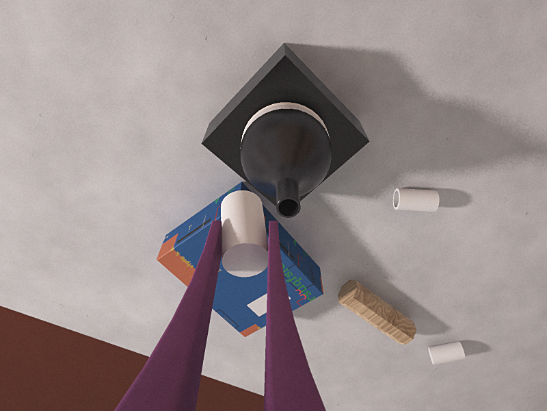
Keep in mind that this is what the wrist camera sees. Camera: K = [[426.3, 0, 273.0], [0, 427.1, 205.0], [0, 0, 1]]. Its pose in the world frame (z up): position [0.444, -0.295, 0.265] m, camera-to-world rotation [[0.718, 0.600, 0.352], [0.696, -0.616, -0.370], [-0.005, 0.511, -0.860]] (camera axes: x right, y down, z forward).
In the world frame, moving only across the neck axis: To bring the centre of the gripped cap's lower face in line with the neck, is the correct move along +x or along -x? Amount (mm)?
23.5 mm +x
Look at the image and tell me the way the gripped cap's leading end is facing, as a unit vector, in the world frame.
[-0.17, 0.02, -0.98]
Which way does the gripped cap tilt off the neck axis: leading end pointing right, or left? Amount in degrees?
7 deg left
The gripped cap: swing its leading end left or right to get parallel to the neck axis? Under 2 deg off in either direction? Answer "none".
right
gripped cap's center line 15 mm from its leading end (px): (243, 234)
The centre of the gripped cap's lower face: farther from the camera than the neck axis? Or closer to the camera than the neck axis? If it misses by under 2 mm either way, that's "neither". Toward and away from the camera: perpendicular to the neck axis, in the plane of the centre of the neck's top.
closer
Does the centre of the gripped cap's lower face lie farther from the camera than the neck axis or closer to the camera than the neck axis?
closer
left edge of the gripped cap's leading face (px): (220, 207)
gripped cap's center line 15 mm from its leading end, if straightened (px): (238, 229)
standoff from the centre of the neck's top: 24.9 mm
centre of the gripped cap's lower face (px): (241, 206)
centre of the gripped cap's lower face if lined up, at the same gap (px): (290, 241)
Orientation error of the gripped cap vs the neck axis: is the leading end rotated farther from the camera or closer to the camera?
closer
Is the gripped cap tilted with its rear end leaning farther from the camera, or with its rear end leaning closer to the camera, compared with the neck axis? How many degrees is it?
7 deg farther
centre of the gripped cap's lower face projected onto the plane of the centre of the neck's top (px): (245, 175)
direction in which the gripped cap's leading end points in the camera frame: [-0.11, -0.62, 0.78]
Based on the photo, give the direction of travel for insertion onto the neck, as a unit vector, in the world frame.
[0.00, 0.00, -1.00]
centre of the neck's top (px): (288, 207)
